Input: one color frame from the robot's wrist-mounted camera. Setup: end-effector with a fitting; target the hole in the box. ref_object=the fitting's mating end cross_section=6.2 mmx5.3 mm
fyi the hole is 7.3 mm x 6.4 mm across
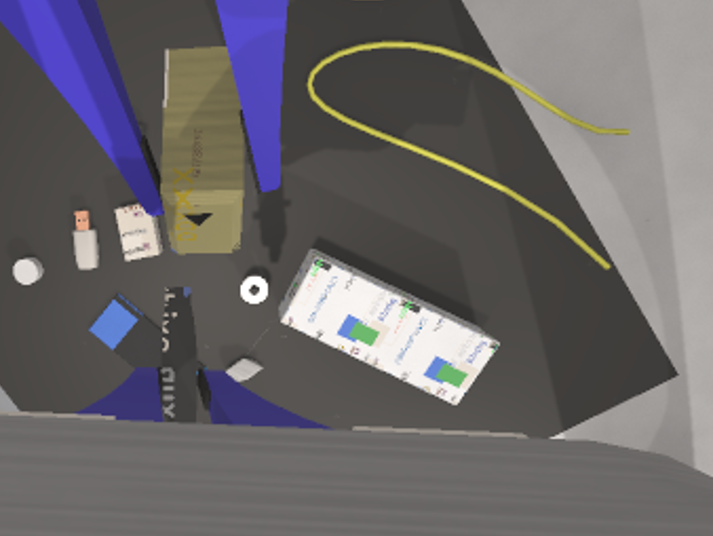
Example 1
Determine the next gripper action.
Tilt the fitting's back end 2.7 degrees left and 5.4 degrees closer to the camera, pivoting on its tip. Roll it 2.6 degrees counterclockwise, as seen from its back end. Move the fitting 0.0044 m right and 0.0040 m closer to the camera. Then slide it straight in.
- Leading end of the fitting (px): (178, 289)
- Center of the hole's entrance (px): (197, 218)
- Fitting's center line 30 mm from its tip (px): (180, 408)
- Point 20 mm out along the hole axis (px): (196, 293)
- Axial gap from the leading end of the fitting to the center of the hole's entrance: 0.0173 m
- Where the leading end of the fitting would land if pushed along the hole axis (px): (180, 225)
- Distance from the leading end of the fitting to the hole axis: 0.0059 m
